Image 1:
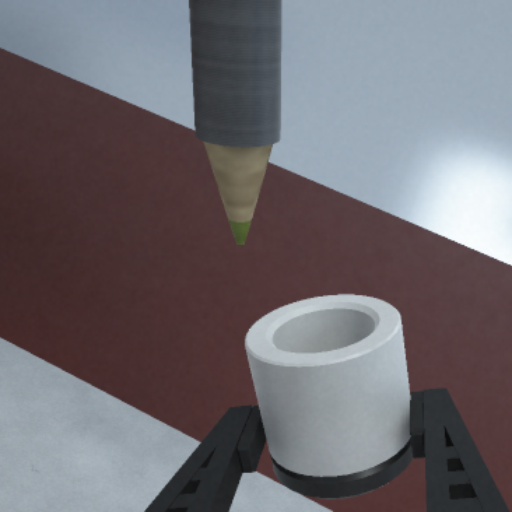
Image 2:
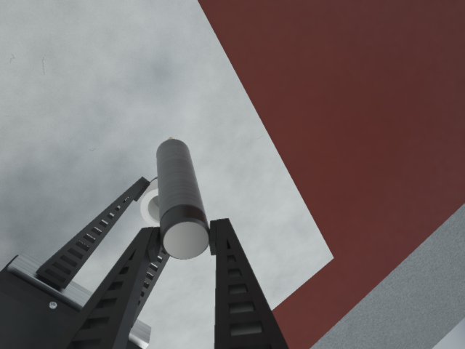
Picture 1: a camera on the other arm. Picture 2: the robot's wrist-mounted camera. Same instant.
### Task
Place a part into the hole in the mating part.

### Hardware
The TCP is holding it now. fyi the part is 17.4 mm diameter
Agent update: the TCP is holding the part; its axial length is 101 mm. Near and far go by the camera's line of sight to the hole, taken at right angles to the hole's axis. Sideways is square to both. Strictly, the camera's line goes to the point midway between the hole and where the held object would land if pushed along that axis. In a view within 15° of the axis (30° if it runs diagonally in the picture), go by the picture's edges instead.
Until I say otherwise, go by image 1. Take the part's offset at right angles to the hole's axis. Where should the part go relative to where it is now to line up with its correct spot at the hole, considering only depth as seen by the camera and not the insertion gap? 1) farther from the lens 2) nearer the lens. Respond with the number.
2
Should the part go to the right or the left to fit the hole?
It should go to the right.
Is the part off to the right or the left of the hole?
It's off to the left.
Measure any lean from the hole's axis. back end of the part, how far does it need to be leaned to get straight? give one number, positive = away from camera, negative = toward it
+4°
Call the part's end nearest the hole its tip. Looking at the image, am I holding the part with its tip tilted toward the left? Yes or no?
Yes
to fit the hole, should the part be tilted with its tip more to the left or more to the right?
right
